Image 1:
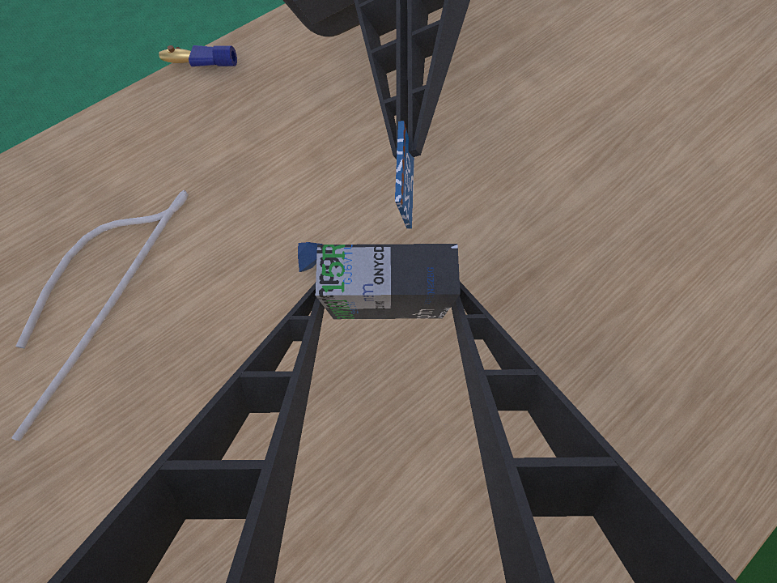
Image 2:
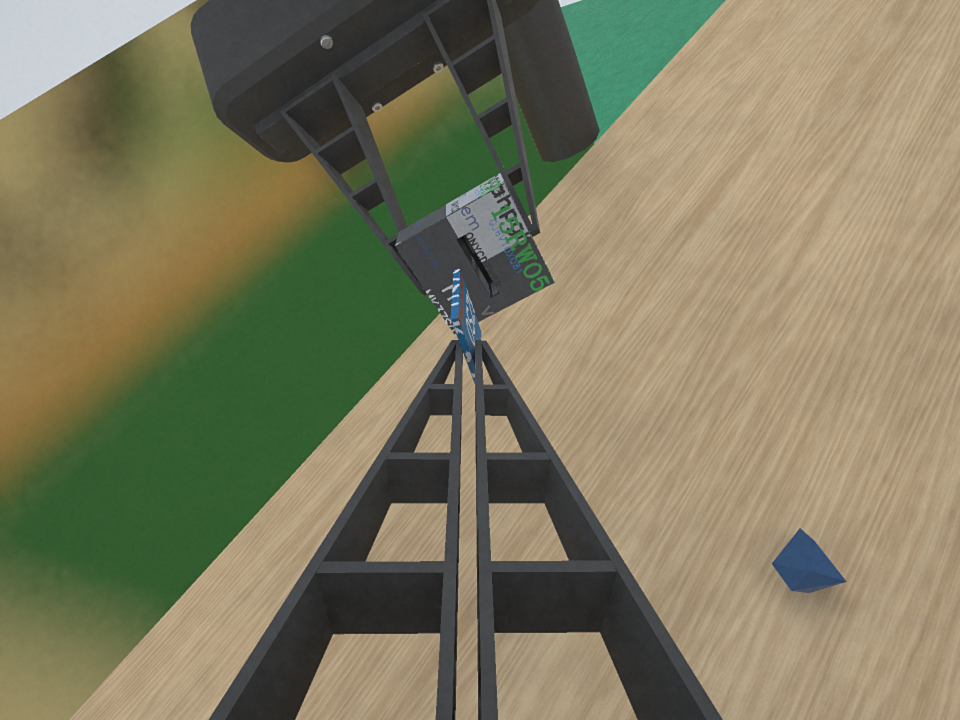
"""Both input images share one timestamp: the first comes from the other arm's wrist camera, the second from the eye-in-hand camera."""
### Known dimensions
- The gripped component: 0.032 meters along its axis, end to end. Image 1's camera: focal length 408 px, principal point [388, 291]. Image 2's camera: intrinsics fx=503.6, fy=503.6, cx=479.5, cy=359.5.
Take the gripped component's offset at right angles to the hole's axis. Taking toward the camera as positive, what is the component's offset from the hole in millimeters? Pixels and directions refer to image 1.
-1.9 mm

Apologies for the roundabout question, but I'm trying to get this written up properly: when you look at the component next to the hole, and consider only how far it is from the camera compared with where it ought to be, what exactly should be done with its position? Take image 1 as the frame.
Move it closer to the camera

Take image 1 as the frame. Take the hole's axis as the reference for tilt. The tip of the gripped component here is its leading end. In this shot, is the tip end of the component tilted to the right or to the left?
It's tilted to the left.

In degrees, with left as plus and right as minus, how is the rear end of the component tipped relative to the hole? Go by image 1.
-3.0°

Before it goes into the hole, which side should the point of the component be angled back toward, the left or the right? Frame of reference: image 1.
It should be angled back toward the right.

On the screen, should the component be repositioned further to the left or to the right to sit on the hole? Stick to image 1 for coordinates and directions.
It should be repositioned further to the left.

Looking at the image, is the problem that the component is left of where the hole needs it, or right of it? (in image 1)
It's right of it.
